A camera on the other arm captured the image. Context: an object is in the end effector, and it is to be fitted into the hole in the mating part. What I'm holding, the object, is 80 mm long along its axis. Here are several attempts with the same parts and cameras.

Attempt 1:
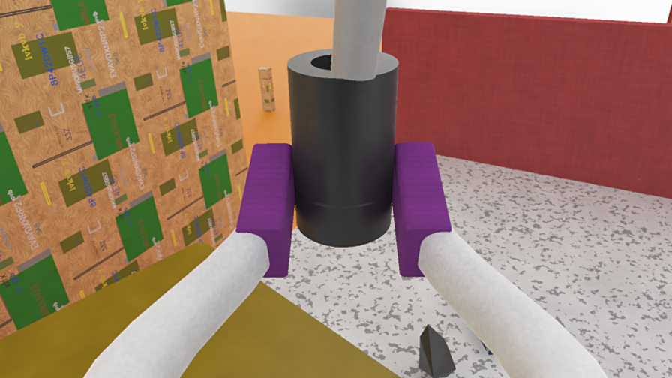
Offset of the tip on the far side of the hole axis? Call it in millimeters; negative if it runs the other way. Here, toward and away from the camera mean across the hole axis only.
-14
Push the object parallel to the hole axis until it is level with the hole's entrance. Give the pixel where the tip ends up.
(353, 82)

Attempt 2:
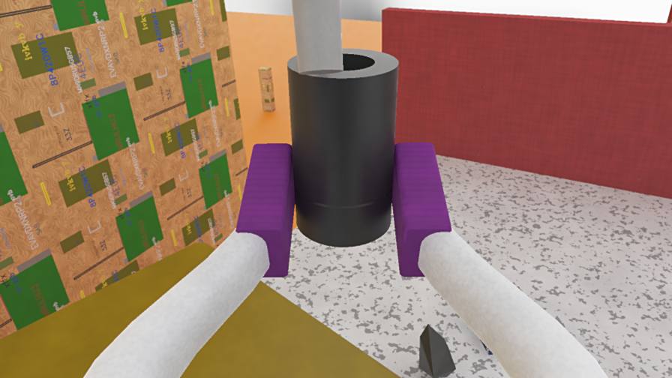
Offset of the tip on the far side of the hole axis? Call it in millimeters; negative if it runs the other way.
-13
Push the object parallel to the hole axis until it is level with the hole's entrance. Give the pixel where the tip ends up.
(321, 81)
